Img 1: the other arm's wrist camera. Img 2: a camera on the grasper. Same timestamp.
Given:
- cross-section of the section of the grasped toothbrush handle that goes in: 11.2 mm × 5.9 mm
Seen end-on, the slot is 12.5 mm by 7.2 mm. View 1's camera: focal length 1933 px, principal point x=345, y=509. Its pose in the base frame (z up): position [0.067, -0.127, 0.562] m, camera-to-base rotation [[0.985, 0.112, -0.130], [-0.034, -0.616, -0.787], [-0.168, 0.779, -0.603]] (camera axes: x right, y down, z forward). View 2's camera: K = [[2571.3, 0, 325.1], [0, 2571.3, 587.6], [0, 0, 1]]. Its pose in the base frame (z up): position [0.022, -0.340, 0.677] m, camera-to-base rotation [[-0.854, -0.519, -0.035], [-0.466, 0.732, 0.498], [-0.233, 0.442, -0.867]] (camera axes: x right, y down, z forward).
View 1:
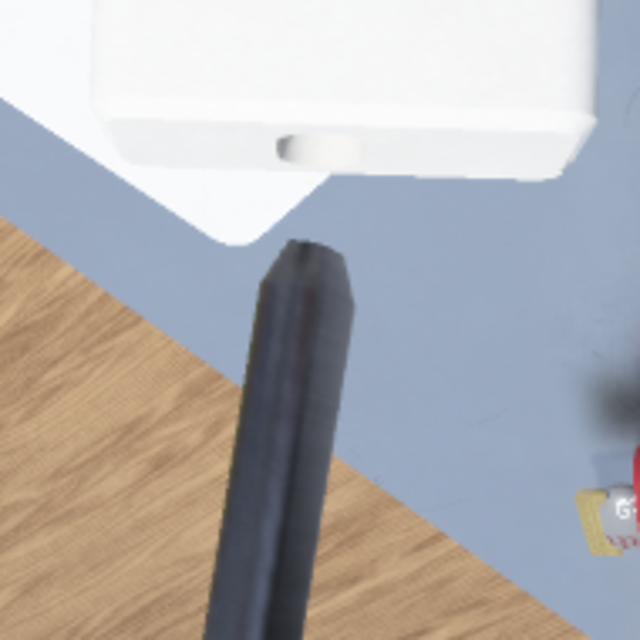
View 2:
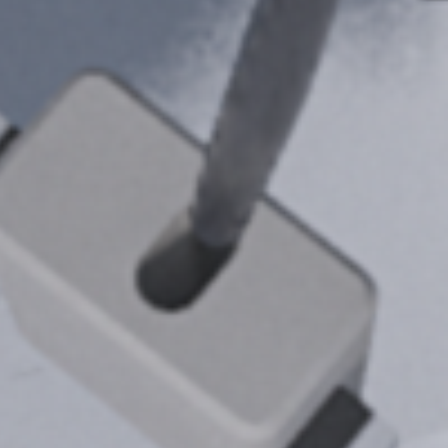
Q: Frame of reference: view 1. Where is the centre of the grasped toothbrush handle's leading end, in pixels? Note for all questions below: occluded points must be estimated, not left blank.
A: x=316, y=248
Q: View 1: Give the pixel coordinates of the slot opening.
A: x=321, y=150
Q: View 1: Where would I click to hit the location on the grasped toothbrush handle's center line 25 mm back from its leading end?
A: x=267, y=547
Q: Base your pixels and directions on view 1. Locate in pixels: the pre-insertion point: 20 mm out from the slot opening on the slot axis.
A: x=313, y=399
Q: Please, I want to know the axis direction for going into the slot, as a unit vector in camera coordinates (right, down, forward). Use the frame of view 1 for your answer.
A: [0.03, -1.00, 0.02]
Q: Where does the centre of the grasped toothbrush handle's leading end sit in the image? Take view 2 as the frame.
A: x=223, y=196
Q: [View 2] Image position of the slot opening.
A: x=187, y=256
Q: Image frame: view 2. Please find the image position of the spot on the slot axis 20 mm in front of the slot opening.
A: x=180, y=200
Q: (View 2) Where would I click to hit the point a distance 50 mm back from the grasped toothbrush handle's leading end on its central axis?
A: x=274, y=68
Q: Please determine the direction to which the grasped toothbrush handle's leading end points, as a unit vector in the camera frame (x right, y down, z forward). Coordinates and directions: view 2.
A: [-0.12, 0.05, 0.99]
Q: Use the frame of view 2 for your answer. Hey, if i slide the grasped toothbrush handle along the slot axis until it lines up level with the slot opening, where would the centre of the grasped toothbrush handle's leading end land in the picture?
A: x=224, y=216
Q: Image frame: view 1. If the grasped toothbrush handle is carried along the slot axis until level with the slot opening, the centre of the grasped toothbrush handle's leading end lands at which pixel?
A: x=318, y=164
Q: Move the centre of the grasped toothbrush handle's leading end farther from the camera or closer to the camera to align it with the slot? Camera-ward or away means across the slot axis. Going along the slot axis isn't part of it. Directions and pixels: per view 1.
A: Closer
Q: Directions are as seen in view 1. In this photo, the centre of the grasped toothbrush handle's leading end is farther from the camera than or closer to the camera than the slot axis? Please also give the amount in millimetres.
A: Farther, 5.5 mm
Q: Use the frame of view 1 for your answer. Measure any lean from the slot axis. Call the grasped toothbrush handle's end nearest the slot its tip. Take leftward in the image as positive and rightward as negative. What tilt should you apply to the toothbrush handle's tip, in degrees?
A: 7.3°
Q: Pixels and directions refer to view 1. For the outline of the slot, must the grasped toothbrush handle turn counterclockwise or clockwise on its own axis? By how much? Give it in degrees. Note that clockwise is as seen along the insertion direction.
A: Clockwise, 23.8 degrees
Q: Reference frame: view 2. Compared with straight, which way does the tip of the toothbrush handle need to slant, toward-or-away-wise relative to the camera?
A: Toward the camera
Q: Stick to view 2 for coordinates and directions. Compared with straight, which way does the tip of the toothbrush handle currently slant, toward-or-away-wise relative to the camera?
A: Away from the camera
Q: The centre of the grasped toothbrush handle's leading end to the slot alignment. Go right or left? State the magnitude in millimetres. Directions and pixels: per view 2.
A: Left, 4.0 mm
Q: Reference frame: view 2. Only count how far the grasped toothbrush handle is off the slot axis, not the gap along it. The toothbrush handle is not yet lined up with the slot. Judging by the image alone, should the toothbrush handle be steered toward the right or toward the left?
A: Toward the left
